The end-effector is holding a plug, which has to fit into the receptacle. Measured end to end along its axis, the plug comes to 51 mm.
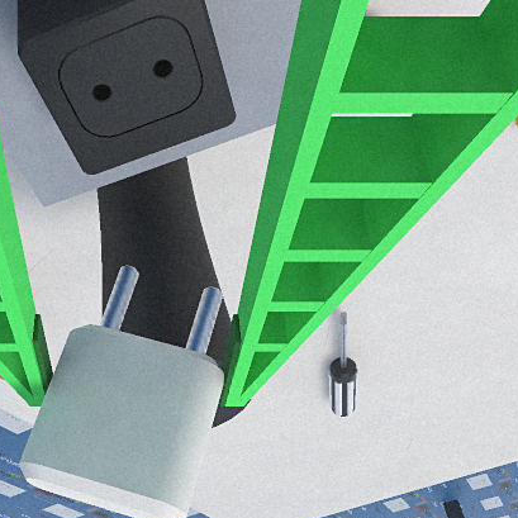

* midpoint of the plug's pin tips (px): (171, 280)
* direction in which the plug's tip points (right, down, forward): [0.29, -0.88, 0.36]
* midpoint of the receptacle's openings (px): (131, 81)
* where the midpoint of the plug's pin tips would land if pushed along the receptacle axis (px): (135, 62)
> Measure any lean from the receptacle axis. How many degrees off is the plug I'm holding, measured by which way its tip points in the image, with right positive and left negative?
24°
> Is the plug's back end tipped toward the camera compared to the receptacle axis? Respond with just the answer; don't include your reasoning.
no
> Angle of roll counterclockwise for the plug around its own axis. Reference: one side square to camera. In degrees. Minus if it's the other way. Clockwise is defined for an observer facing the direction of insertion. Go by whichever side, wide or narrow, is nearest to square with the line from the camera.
+8
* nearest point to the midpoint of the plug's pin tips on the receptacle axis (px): (166, 298)
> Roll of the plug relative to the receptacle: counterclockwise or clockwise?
clockwise
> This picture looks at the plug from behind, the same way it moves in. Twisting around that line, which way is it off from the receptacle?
Clockwise.
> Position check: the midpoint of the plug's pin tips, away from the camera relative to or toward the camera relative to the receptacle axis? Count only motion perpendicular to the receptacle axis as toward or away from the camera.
toward
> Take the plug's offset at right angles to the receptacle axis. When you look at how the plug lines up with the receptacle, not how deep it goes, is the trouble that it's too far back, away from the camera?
No
